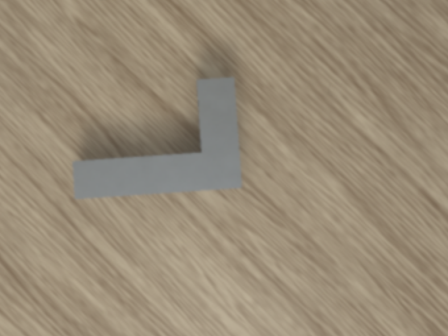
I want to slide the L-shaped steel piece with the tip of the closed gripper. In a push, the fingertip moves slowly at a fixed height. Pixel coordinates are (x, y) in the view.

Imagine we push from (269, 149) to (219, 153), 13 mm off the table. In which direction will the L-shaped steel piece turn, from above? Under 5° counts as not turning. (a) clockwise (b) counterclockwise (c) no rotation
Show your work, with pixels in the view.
In the view, it goes mostly left.
The center of mass is at (176, 156).
The push's line passes through the center of mass.
Pushing left, through the center of mass, slides it with almost no turn.
Answer: c
